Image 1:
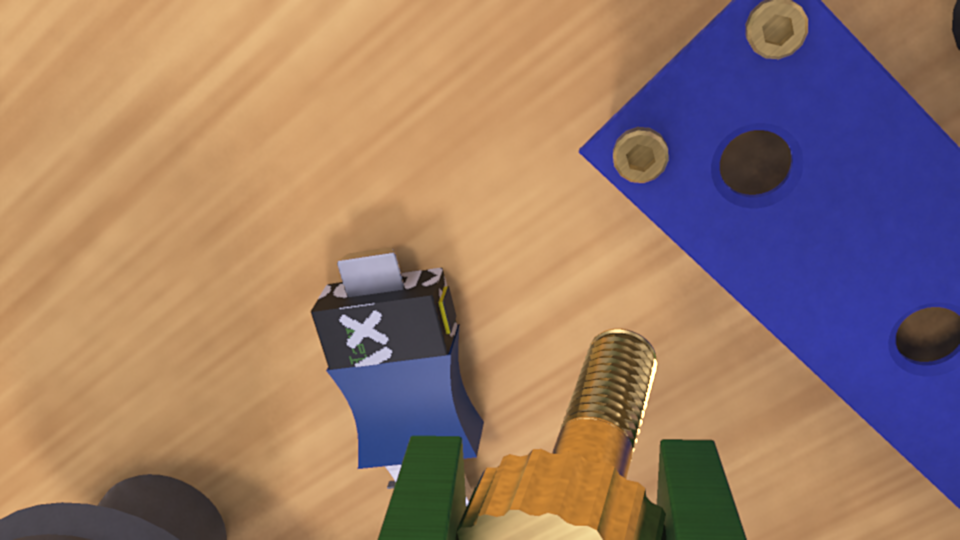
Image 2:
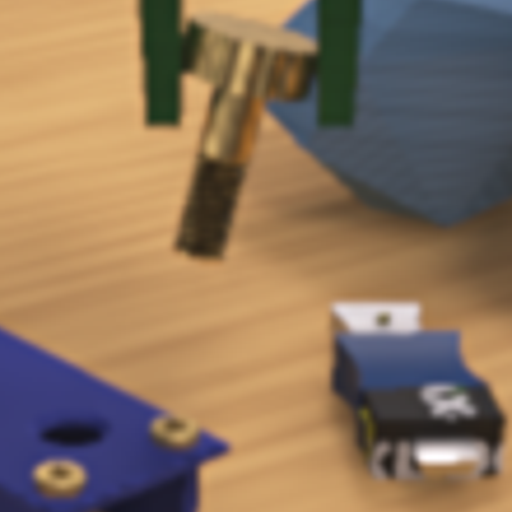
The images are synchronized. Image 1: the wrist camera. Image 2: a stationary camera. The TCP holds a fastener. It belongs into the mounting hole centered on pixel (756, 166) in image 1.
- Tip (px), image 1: (623, 354)
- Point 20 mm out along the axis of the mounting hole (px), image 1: (784, 228)
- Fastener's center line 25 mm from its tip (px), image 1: (572, 518)
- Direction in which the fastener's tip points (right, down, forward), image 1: [0.31, -0.55, 0.78]
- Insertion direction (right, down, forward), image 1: [0.13, -0.42, 0.90]
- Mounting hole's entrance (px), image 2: (71, 427)
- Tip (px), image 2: (197, 254)
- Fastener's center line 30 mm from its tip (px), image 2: (250, 52)
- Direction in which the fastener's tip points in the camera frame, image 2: [-0.24, 0.94, 0.23]
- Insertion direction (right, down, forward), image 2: [-0.04, 0.92, 0.38]
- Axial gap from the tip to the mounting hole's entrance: 20 mm
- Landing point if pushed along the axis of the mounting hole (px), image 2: (191, 383)
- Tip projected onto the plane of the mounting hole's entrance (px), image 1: (621, 277)
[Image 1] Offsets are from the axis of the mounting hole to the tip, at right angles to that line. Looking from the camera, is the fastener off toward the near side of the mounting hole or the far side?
Far side
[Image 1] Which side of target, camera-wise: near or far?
Far.
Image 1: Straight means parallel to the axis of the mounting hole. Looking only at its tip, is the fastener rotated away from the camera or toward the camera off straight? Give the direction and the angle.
Toward the camera, 6°
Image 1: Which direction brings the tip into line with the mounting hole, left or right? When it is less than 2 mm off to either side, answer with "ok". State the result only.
Right
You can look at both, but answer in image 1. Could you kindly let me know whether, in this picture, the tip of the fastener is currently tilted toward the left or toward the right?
The tip is tilted toward the right.
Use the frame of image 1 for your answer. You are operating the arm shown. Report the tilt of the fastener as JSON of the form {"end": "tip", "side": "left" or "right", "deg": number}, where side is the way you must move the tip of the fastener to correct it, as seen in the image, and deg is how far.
{"end": "tip", "side": "left", "deg": 13}
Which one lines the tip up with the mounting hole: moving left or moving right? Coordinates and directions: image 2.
Left
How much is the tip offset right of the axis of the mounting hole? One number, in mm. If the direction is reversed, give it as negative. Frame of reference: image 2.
17
